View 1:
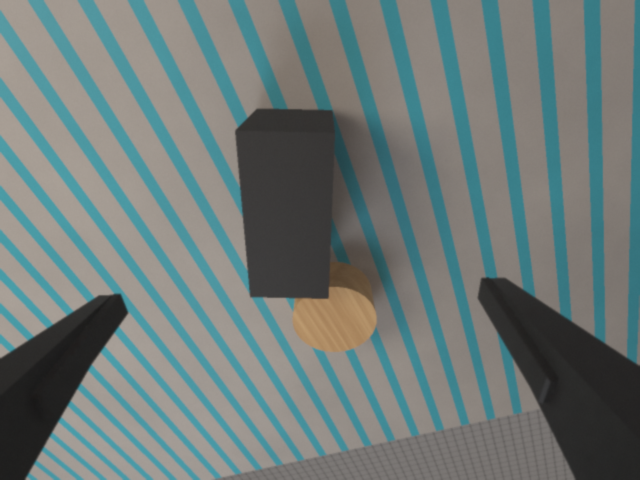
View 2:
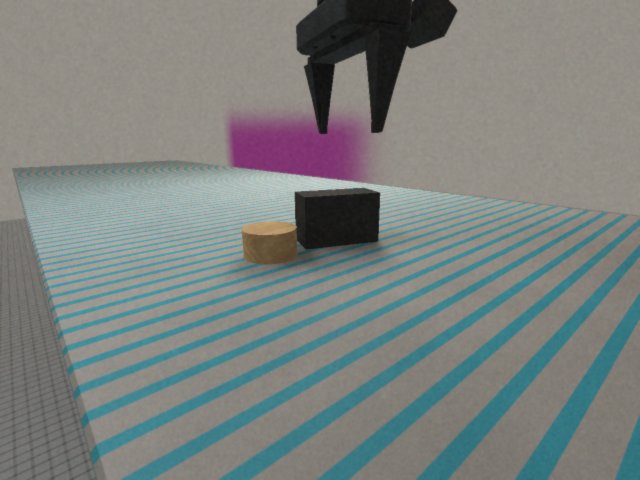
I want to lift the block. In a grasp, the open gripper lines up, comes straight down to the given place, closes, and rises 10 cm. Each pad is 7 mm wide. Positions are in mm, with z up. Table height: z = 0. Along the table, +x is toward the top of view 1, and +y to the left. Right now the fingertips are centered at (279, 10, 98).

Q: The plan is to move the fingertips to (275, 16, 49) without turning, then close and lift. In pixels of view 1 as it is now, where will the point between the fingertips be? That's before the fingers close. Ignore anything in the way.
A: (292, 225)

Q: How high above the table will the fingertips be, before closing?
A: 49 mm

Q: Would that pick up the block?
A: No.

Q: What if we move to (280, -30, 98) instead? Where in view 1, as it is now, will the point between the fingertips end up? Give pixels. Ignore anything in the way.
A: (454, 293)

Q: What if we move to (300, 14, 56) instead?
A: (293, 167)

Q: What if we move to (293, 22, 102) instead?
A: (245, 257)

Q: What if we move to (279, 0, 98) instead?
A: (338, 295)

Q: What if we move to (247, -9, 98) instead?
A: (367, 381)

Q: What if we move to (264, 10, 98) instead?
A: (300, 337)

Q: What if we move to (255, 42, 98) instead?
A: (191, 359)

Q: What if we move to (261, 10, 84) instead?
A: (303, 314)
